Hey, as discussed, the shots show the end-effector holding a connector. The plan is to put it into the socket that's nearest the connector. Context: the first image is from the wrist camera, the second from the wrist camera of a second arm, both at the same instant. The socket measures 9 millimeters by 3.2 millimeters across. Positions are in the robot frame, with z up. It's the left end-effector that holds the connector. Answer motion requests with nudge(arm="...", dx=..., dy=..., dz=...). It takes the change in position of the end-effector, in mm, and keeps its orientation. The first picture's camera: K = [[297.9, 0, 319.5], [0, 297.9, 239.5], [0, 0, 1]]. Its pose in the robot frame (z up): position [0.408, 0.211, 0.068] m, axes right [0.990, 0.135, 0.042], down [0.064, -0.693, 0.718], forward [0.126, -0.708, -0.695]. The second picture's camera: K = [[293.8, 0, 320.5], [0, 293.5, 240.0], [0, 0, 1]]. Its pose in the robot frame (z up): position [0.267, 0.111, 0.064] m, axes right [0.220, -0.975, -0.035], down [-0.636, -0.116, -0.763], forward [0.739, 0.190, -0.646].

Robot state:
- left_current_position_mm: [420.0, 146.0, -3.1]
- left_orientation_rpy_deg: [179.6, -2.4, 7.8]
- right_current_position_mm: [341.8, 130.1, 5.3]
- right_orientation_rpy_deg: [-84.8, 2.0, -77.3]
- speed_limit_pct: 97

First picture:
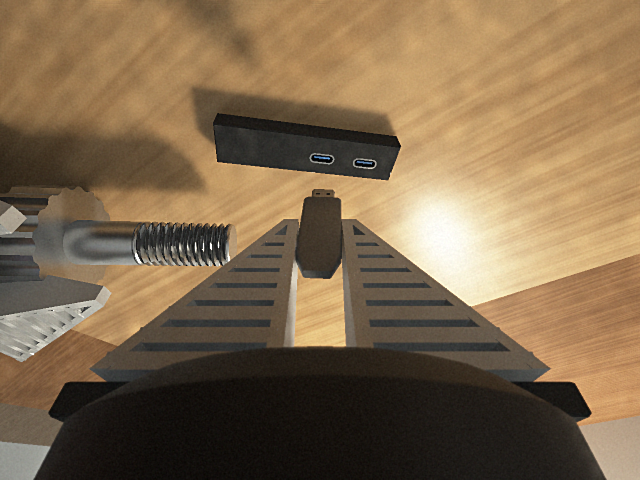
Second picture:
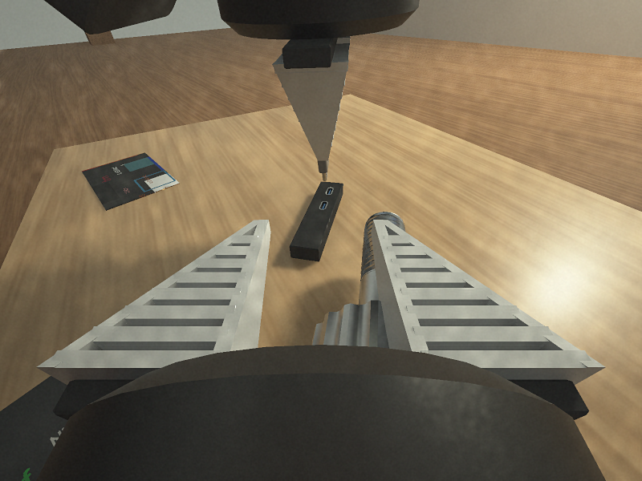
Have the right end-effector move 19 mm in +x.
nudge(arm="right", dx=19.0, dy=0.0, dz=0.0)
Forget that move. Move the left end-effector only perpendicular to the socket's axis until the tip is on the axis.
nudge(arm="left", dx=0.2, dy=1.7, dz=0.0)
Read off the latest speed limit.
97%
